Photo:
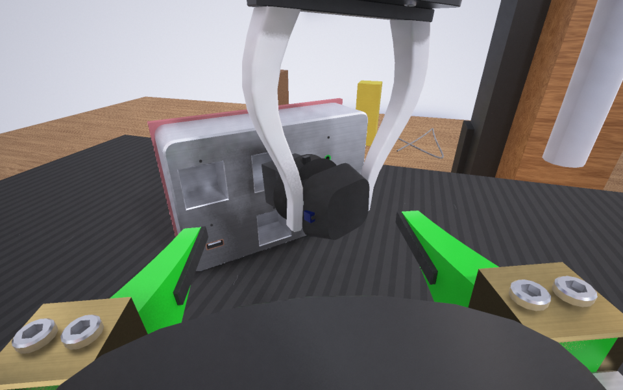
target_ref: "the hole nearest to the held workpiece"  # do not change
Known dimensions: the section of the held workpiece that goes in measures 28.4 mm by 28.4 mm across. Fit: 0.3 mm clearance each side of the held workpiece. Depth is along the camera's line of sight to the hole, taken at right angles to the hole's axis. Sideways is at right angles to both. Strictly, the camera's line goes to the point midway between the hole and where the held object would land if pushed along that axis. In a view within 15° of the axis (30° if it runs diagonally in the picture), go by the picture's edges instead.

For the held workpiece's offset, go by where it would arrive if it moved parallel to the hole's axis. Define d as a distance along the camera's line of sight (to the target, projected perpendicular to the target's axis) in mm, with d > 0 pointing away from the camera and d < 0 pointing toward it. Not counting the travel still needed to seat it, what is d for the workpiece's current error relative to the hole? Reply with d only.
-2.7

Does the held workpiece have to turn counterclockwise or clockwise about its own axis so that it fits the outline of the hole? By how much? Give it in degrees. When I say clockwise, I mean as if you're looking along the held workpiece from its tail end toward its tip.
clockwise, 1 deg

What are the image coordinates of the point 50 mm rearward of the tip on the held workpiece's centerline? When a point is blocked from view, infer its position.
x=329, y=200

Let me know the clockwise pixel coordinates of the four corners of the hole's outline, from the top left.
x=252, y=156, x=288, y=149, x=289, y=183, x=255, y=192

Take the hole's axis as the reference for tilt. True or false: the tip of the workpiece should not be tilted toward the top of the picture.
False

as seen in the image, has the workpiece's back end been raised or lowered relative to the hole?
it's been raised.

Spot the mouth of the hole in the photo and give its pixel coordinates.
x=271, y=170

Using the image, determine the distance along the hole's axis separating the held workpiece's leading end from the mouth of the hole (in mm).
17.1 mm

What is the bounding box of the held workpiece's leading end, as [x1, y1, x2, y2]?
[261, 153, 295, 200]

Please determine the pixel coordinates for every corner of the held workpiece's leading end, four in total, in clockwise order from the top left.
x=261, y=164, x=293, y=153, x=295, y=188, x=265, y=200

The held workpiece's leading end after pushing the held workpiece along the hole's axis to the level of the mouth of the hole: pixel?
x=269, y=168

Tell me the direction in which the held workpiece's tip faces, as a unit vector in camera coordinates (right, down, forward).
[-0.65, -0.32, 0.69]

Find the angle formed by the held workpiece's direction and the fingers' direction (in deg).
86 deg

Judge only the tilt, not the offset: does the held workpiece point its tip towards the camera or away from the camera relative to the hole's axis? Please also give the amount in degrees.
towards, 5 deg

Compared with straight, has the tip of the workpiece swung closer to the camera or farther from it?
closer

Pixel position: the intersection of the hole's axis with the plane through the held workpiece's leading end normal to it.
x=281, y=179
